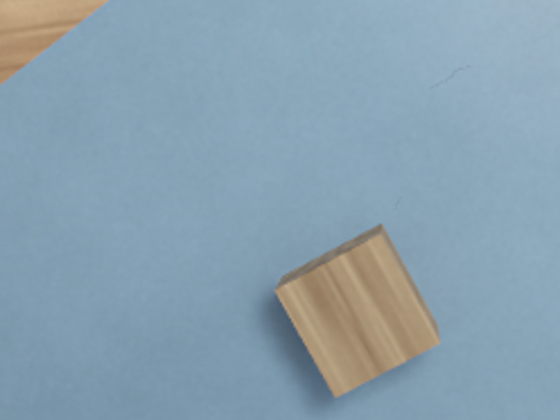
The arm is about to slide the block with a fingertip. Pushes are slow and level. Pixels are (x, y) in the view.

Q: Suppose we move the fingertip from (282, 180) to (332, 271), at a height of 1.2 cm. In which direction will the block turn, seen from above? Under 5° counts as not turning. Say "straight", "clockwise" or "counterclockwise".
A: straight
